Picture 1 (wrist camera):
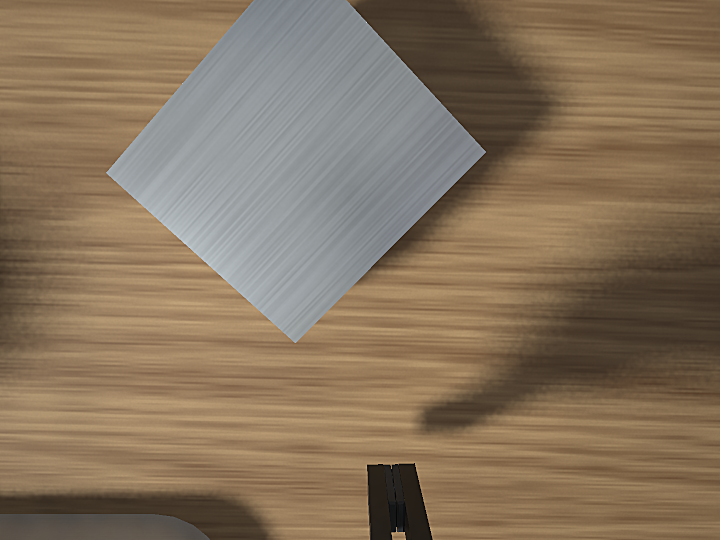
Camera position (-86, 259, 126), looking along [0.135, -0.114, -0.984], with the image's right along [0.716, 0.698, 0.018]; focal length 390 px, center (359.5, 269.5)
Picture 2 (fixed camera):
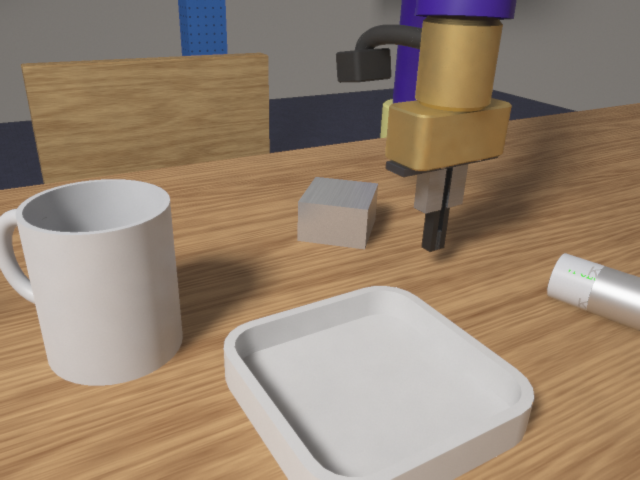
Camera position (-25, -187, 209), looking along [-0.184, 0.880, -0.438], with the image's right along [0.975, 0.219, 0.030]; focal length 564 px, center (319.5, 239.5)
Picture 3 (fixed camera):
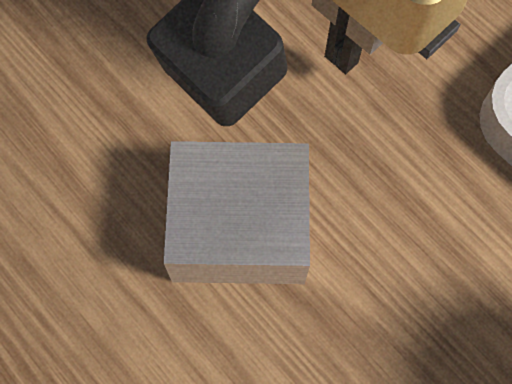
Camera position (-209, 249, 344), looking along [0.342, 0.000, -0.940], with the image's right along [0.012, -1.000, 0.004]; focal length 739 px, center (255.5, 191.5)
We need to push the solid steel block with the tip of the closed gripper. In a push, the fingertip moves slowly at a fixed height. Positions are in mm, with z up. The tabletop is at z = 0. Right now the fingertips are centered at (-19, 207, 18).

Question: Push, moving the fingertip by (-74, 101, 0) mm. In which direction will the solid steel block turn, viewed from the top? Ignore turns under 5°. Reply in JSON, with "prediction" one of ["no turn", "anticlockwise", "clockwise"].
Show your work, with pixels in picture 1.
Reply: The push goes from (390, 477) to (465, 44).
In picture 1, it goes mostly up.
The center of mass is at (306, 168).
The push's line passes right of the center of mass.
Pushing up, right of the center of mass, turns it counterclockwise.
Answer: {"prediction": "anticlockwise"}

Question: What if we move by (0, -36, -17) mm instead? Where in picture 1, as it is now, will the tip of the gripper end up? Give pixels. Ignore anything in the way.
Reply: (315, 509)

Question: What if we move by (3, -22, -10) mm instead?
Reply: (349, 502)
